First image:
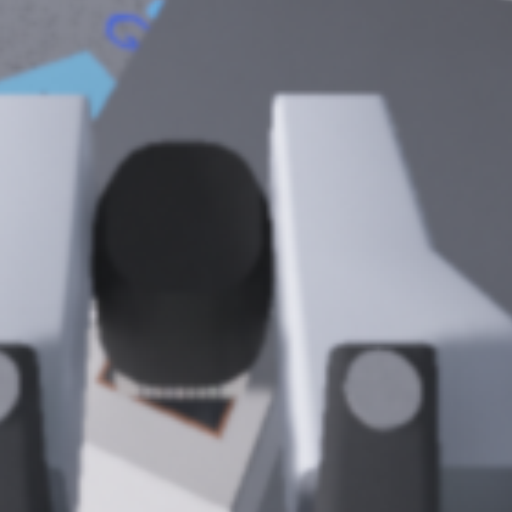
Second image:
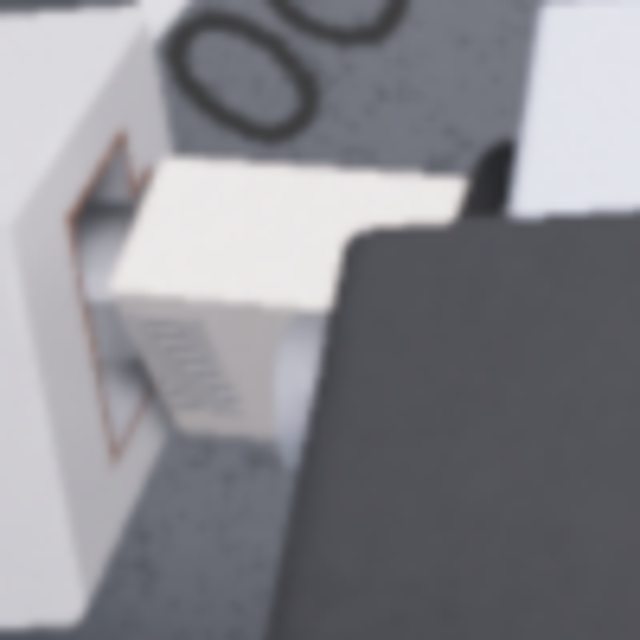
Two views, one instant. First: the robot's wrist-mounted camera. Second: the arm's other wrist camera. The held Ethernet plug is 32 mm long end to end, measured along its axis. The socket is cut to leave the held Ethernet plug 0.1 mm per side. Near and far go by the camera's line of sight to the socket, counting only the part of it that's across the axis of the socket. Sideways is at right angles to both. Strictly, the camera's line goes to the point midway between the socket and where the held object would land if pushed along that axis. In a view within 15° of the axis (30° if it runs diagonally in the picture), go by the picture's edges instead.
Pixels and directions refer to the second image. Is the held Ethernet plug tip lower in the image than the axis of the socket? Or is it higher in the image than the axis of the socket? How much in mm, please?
lower, 0.3 mm
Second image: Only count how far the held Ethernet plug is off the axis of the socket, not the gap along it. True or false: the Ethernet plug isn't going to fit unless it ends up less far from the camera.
True
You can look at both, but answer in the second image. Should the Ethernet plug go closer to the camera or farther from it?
Closer
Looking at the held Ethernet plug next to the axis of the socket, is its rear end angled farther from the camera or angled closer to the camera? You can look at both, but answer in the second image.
closer
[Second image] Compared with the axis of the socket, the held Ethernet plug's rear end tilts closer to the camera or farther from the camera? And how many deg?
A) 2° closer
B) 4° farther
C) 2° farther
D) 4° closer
D
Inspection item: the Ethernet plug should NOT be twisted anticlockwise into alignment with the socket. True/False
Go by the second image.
True
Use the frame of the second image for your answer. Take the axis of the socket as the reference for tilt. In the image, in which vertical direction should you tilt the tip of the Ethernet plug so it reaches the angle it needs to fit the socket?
Down
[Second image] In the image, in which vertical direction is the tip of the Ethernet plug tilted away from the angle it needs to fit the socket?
Up
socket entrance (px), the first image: (173, 371)
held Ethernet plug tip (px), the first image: (180, 358)
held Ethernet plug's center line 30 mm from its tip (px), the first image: (183, 226)
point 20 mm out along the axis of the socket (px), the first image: (172, 255)
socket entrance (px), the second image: (118, 292)
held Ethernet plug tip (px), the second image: (167, 295)
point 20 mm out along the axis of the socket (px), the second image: (543, 263)
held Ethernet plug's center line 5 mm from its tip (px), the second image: (268, 303)
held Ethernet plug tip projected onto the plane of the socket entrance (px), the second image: (123, 298)
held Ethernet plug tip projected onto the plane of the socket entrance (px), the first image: (180, 369)
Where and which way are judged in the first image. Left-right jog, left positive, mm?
0.7 mm
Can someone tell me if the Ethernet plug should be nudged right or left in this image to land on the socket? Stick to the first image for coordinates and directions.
It should be nudged left.
